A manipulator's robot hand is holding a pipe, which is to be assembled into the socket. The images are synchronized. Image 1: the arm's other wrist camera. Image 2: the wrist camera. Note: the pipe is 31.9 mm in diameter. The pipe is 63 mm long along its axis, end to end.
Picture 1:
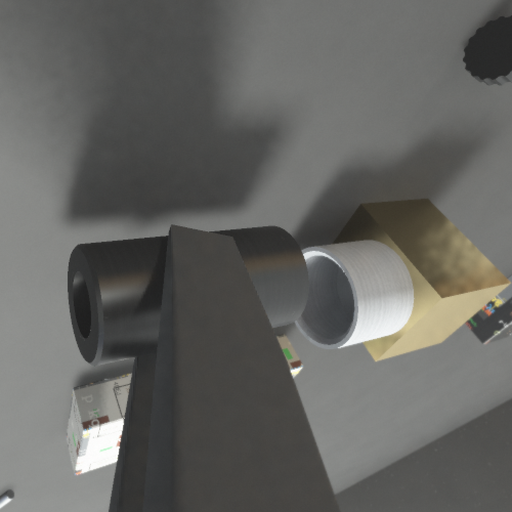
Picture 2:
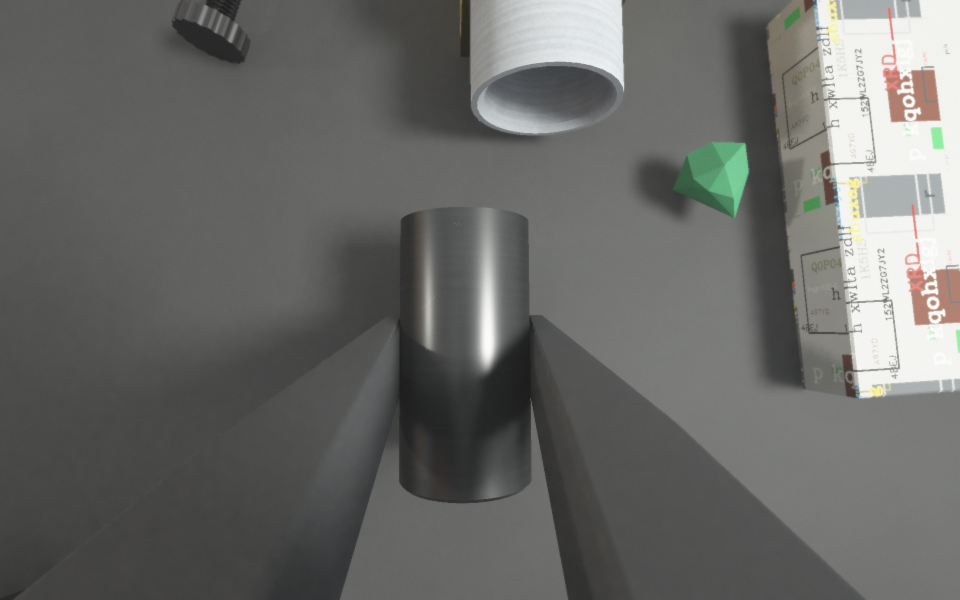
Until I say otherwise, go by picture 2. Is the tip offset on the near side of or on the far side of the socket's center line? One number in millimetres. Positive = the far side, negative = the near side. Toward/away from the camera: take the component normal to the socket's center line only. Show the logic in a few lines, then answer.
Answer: Picture 2: tip at (464, 223), socket at (545, 104)
Picture 1: tip at (275, 275), socket at (318, 297)
Let g be the gap along the axis, d the offset away from picture 2's camera, and s the offset to the right in picture 2
s ≈ -20.9 mm
In picture 2 it looks 26.2 mm out along the axis: 0.9 g + 0.44 d + 0.04 s = 26.2
In picture 1 it looks -9.5 mm across the axis (down is positive): -0.81 d + 0.59 s = -9.5
Solving: g = 31.7 mm, d = -3.5 mm
Final answer: -3.5
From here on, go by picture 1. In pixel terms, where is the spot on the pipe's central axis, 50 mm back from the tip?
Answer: (128, 297)
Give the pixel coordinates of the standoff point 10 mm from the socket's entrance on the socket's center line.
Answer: (298, 301)
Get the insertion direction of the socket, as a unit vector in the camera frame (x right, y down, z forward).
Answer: [0.89, -0.08, 0.45]
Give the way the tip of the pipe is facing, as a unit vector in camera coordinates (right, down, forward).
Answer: [0.89, -0.08, 0.45]
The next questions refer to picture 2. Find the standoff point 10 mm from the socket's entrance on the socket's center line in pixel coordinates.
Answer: (546, 141)
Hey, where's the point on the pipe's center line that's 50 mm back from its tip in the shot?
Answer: (465, 425)
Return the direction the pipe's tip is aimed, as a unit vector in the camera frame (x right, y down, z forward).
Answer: [-0.01, -1.00, 0.07]
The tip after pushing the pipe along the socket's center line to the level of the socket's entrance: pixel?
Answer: (464, 100)
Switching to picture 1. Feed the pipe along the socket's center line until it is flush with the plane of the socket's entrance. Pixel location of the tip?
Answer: (348, 263)
